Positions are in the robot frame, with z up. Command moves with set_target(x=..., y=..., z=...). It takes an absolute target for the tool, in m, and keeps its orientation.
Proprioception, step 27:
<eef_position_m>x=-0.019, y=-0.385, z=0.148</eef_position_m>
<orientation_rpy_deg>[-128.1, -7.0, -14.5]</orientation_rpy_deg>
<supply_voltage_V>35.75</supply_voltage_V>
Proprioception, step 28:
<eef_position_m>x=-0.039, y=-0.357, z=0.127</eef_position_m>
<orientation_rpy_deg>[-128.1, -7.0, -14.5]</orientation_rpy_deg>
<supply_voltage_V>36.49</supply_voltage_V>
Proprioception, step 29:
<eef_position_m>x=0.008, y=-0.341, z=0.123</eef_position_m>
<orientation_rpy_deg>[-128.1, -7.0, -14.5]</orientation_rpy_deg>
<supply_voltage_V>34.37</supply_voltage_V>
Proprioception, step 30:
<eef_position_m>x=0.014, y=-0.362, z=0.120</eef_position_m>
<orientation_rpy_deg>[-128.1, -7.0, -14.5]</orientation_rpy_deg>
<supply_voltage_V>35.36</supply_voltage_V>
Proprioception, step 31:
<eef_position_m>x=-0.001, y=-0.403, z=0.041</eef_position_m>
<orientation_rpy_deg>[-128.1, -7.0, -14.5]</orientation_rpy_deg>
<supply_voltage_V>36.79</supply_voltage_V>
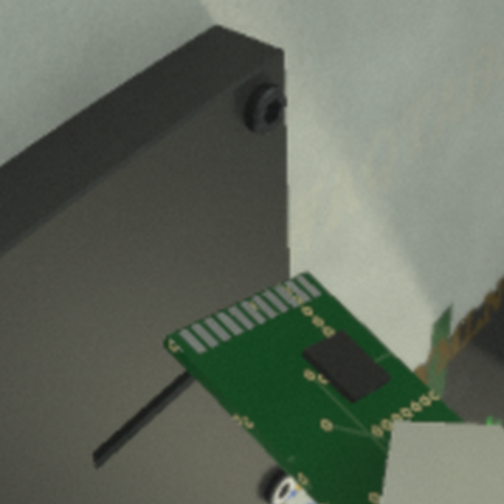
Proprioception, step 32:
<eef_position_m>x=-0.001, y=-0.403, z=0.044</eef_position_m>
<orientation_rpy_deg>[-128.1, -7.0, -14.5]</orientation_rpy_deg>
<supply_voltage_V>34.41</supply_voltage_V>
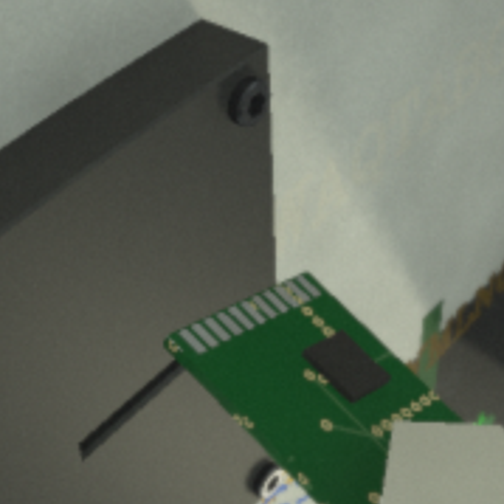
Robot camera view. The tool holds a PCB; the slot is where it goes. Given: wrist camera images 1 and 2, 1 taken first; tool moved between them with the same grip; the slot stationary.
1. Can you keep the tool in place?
set_target(x=-0.001, y=-0.403, z=0.044)
